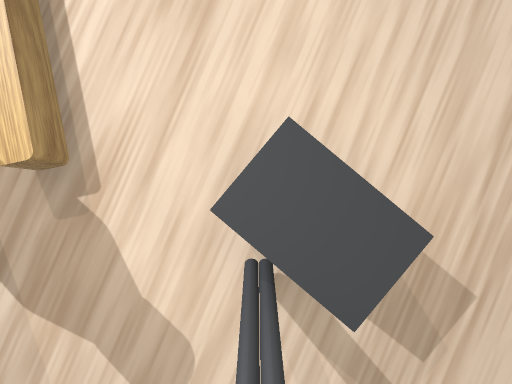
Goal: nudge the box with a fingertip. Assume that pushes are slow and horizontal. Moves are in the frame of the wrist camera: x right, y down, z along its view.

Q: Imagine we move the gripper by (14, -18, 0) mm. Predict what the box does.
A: It slides along with almost no turn.

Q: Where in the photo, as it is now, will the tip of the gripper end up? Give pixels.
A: (286, 232)

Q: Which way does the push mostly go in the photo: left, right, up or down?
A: up

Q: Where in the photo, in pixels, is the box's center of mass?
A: (306, 216)

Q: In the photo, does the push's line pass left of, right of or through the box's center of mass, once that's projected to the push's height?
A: Through it
